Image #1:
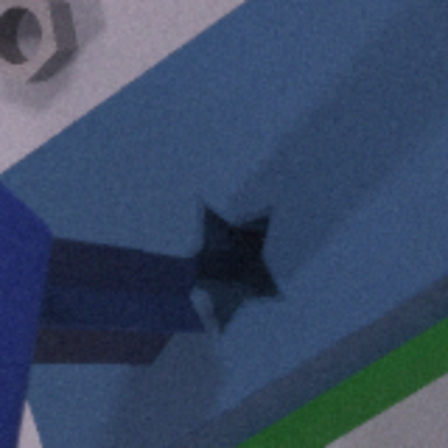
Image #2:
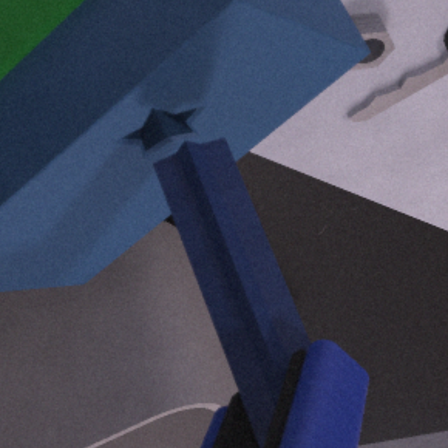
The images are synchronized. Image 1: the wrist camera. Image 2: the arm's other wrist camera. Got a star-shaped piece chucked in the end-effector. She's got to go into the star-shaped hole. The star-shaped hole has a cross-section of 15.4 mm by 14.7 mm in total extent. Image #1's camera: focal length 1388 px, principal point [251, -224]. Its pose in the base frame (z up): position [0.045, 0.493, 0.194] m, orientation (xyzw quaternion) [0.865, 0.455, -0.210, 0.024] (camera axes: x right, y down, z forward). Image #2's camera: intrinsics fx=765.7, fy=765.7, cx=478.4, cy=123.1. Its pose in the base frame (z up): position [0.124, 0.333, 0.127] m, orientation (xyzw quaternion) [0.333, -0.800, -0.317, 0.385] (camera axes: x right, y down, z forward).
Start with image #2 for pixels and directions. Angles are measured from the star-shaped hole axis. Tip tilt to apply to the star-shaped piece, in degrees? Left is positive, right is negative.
+3°
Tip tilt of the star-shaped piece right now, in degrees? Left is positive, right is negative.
-3°
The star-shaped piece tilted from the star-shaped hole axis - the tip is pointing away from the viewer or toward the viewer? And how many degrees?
Toward, 2°
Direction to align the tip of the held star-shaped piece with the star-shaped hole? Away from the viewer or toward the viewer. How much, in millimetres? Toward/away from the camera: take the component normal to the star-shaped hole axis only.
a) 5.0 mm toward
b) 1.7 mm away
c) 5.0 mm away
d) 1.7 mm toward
c
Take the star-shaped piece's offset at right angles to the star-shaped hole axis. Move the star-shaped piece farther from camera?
Yes
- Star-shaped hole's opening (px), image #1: [226, 264]
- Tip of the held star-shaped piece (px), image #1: [162, 303]
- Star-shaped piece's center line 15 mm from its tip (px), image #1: [95, 297]
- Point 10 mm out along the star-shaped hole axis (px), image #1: [184, 261]
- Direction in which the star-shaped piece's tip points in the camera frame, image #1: [0.43, 0.36, 0.83]
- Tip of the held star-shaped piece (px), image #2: [191, 154]
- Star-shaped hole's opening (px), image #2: [163, 130]
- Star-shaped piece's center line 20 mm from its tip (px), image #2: [230, 254]
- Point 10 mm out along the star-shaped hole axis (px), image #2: [184, 174]
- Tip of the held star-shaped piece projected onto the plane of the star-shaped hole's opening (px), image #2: [171, 113]
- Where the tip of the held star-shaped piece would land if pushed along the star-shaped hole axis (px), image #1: [203, 303]
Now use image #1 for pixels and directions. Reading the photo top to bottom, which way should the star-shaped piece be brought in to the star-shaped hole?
Toward the top
